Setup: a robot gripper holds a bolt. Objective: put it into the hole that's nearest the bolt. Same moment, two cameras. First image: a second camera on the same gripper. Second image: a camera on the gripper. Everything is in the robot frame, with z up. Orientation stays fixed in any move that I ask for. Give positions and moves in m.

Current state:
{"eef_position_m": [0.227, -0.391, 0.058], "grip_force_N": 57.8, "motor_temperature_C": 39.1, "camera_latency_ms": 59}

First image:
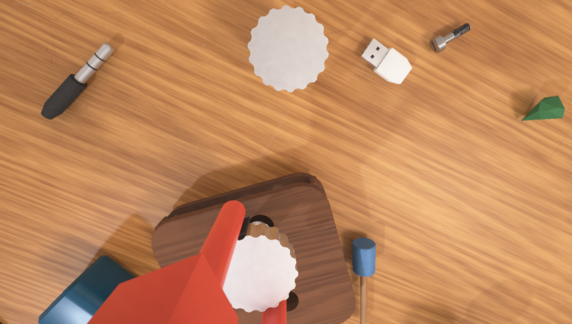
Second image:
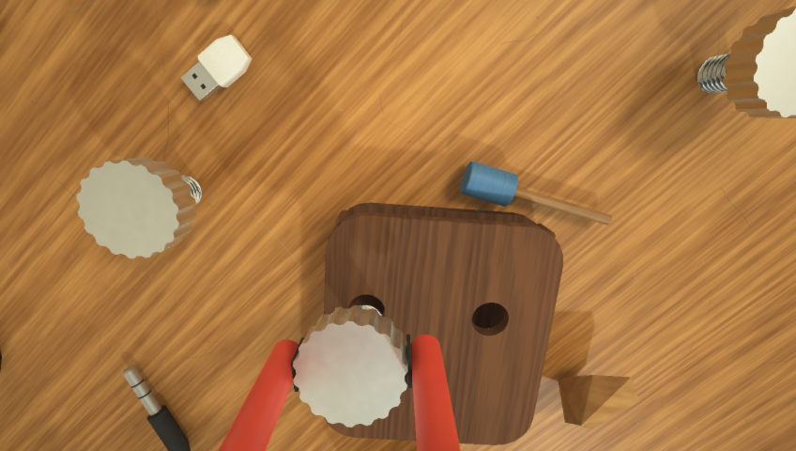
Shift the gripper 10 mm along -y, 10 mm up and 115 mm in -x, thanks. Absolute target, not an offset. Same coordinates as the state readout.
[0.112, -0.401, 0.068]
